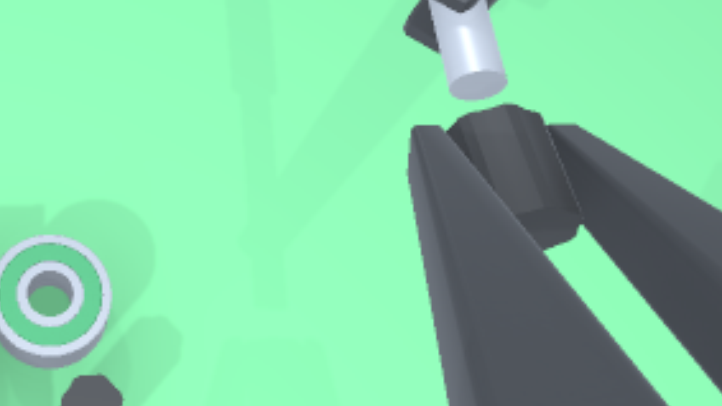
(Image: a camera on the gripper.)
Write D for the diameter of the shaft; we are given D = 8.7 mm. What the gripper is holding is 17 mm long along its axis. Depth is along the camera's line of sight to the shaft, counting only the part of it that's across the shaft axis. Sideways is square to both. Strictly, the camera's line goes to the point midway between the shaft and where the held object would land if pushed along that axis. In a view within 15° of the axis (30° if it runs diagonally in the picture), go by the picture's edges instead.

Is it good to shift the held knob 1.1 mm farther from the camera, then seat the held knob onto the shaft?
No. Swing the held knob's rear end 5 deg left, pivoting on its leading end. Then make that move, and push it straight on.
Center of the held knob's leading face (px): (489, 131)
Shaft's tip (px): (478, 86)
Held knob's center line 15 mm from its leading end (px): (521, 219)
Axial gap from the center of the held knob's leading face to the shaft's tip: 8.9 mm
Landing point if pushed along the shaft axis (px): (477, 82)
